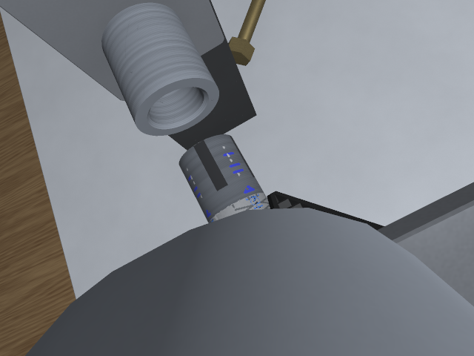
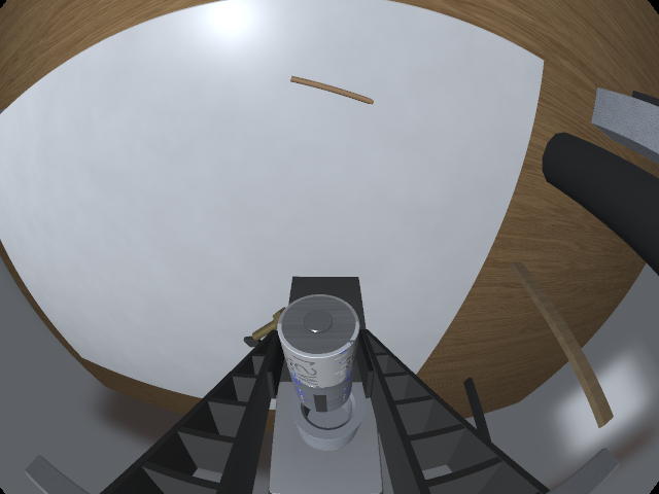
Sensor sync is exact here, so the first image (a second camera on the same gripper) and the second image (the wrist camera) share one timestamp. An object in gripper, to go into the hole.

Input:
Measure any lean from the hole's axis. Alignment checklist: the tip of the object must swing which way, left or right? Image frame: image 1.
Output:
right

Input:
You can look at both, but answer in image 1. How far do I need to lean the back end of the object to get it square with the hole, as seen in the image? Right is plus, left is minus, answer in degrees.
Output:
-2°

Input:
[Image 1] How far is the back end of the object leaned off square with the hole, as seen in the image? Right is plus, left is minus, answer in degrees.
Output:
2°

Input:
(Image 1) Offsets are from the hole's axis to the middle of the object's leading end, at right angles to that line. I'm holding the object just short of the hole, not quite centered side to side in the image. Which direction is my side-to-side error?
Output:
Rightward.

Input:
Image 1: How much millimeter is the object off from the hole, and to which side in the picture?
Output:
2.5 mm to the right
